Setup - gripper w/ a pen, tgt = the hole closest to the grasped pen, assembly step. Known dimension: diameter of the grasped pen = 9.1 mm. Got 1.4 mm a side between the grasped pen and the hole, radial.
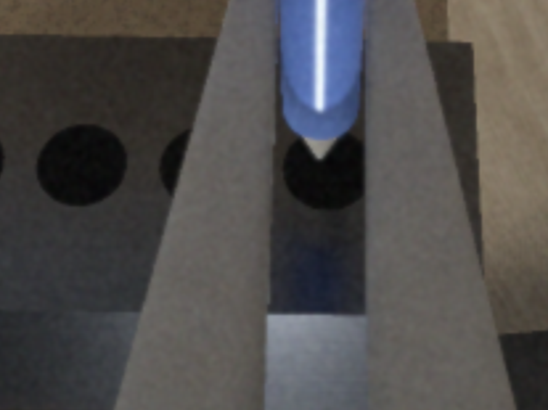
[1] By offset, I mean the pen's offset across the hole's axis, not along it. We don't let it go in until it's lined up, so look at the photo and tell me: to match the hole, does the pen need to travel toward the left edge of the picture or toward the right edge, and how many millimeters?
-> Toward the right edge, 1.1 mm
